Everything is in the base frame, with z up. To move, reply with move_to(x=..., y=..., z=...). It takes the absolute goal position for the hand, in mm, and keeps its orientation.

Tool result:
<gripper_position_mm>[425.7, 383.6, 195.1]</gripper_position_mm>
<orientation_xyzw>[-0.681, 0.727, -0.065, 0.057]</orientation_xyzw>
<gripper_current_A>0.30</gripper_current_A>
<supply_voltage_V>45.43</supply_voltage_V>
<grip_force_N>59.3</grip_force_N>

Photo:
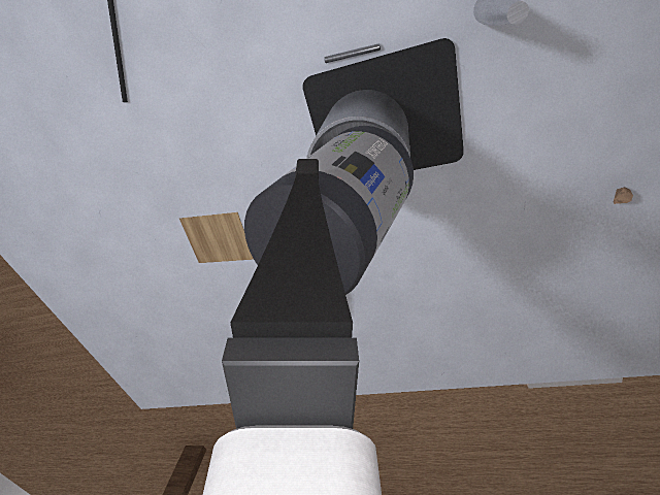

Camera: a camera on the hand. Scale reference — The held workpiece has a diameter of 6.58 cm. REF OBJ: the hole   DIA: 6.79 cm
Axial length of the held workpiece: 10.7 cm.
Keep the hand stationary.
move_to(x=425.7, y=383.6, z=195.1)
